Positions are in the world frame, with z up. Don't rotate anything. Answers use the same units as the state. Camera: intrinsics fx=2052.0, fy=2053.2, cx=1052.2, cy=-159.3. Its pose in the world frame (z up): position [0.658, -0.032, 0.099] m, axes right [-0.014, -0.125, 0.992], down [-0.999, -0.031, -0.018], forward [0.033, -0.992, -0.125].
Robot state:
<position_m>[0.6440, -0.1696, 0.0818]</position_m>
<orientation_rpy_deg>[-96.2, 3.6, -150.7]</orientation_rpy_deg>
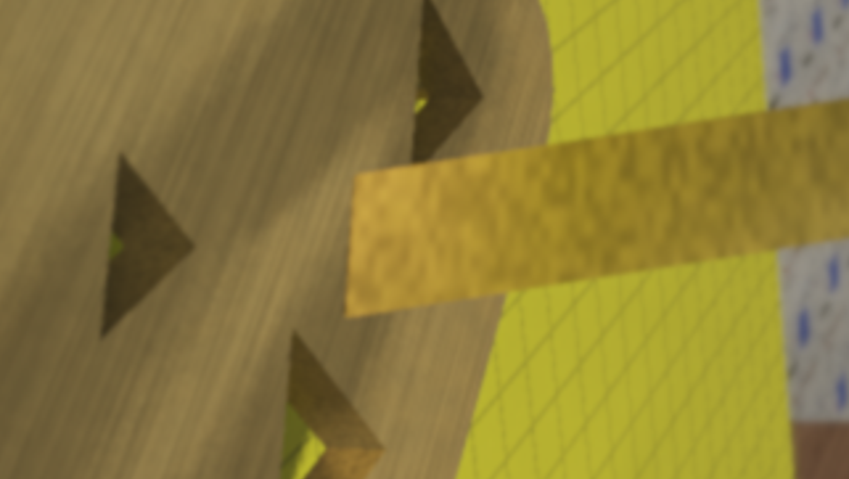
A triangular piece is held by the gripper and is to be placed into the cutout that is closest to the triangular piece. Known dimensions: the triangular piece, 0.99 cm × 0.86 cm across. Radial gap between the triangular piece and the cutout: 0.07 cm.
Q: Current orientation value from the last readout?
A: [-96.2, 3.6, -150.7]
